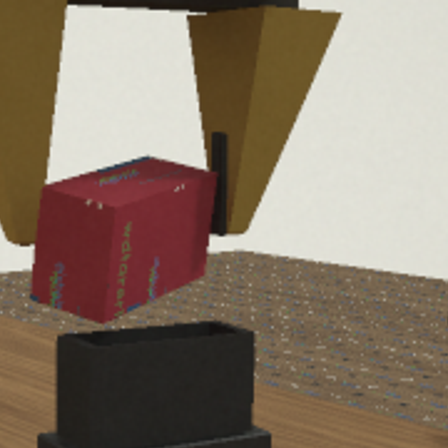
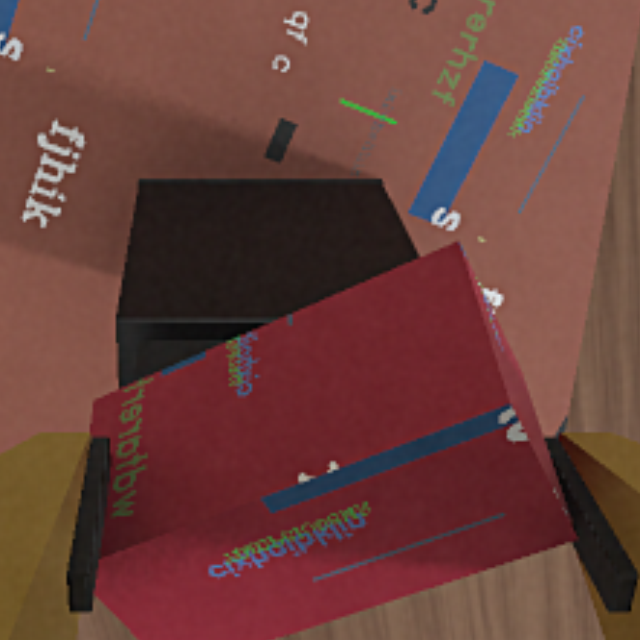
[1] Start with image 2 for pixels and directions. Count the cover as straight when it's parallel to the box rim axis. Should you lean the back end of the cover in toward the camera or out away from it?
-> toward
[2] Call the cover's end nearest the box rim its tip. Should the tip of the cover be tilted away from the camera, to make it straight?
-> Yes
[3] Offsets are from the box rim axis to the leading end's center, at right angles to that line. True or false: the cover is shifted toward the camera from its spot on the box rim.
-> True
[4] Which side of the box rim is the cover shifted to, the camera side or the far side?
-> The camera side, 18 mm.
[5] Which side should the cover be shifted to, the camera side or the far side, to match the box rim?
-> The far side, 18 mm.
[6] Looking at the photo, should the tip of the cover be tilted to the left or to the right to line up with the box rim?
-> To the left.
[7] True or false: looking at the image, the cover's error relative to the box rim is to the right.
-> True
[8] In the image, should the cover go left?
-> Yes
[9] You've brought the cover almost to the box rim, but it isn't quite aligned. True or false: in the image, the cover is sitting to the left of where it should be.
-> False
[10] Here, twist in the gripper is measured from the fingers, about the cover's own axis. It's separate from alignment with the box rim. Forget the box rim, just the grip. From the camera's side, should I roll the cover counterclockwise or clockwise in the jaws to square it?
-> clockwise
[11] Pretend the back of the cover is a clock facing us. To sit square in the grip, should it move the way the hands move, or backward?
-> It should move the way the hands move, 30°.
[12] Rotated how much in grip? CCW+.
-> +30°
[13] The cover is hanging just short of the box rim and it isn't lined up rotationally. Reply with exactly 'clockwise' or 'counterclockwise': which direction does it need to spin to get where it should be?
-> clockwise
